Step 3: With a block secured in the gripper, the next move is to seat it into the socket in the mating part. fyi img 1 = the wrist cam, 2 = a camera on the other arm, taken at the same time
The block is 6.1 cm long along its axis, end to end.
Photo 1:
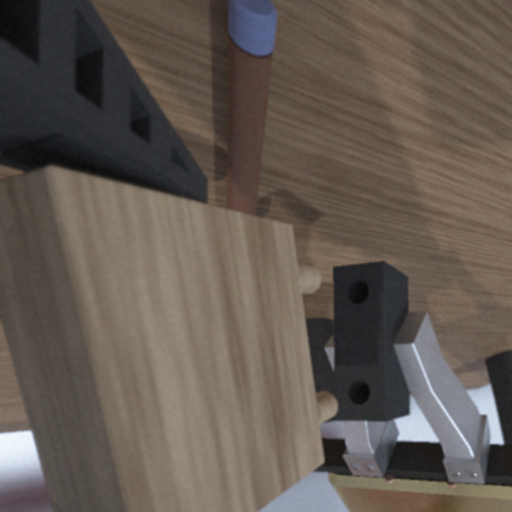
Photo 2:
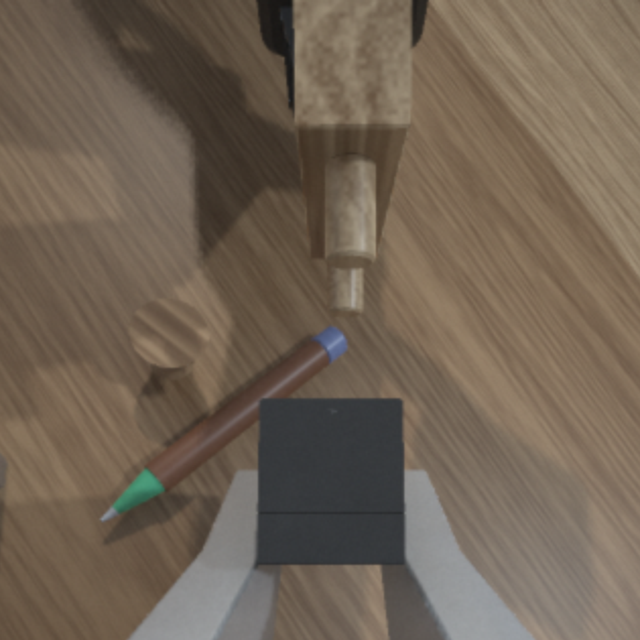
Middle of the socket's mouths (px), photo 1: (358, 341)
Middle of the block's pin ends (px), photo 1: (318, 342)
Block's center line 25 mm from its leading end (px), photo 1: (253, 357)
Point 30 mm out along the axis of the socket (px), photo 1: (306, 333)
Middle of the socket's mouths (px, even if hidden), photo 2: (331, 439)
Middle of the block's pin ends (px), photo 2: (347, 292)
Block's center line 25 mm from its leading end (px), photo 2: (346, 161)
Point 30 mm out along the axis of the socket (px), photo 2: (331, 295)
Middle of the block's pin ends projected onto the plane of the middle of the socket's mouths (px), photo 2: (347, 436)
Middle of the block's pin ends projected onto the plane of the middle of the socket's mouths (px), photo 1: (366, 349)
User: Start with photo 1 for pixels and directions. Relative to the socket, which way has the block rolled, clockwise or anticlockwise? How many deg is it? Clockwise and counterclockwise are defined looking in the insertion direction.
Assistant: 0 degrees
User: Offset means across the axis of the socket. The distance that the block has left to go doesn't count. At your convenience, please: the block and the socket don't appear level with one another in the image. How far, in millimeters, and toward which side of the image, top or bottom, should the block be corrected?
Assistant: Toward the top, 2 mm
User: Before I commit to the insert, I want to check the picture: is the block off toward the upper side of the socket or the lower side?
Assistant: It's off toward the lower side in the picture.
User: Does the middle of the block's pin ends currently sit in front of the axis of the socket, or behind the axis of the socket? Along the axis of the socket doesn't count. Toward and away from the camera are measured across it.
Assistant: In front
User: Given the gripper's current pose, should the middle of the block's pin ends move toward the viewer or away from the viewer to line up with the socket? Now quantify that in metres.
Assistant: 0.004 m away
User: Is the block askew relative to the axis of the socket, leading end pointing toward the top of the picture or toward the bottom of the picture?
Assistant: Up
